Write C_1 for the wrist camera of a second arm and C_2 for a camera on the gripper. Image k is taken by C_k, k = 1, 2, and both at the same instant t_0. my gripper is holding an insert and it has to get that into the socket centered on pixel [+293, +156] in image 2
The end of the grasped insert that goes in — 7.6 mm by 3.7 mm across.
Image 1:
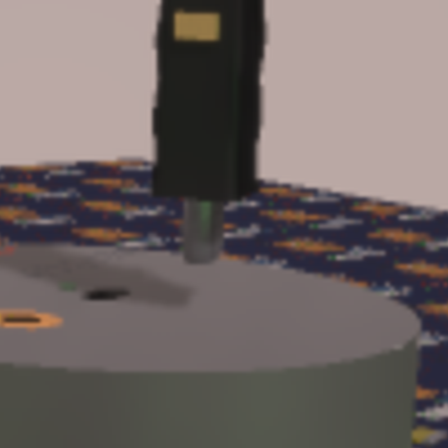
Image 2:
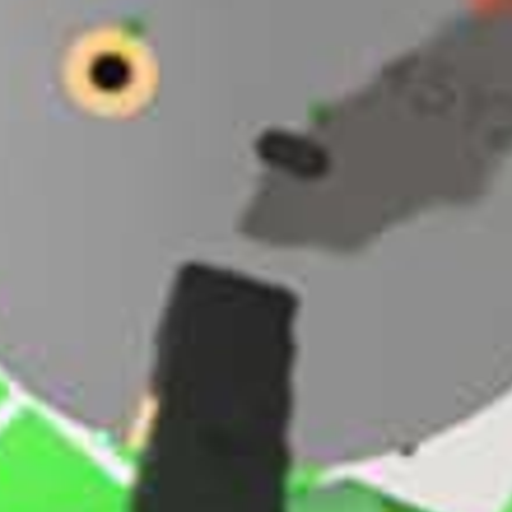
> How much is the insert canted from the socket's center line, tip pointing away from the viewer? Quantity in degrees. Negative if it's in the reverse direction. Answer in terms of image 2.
1
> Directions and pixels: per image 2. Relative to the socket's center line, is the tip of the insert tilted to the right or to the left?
right
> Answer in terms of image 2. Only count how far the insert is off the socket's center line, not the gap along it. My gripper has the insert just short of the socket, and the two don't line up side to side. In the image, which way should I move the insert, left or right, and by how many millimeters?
Right, 6 mm
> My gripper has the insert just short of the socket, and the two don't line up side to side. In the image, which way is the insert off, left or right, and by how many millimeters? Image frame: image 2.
Left, 6 mm
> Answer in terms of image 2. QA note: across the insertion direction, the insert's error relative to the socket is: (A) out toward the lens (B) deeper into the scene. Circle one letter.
B
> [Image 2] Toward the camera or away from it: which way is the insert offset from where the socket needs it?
Away
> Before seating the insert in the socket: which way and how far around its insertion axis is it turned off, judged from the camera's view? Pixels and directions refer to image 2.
counterclockwise 9°
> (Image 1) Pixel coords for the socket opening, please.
(106, 294)
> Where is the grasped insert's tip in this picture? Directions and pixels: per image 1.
(201, 260)
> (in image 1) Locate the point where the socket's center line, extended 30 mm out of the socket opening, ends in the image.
(119, 39)
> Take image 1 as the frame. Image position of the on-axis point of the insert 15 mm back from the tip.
(207, 129)
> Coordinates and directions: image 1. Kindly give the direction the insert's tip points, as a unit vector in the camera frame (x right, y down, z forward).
[-0.03, 0.99, 0.16]
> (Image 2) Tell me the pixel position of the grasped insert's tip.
(231, 282)
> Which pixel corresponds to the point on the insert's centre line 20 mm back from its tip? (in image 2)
(218, 391)
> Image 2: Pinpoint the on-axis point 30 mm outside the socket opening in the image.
(299, 310)
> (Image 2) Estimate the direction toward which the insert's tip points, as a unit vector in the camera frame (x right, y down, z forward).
[0.05, -0.26, 0.96]
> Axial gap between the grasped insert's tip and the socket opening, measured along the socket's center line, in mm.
6 mm
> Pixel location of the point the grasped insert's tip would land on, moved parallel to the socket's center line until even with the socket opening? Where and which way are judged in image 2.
(232, 254)
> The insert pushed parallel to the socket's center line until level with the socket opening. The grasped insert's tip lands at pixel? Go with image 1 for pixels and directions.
(198, 309)
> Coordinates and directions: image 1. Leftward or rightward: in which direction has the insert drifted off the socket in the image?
Rightward
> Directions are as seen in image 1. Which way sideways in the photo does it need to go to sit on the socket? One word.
left
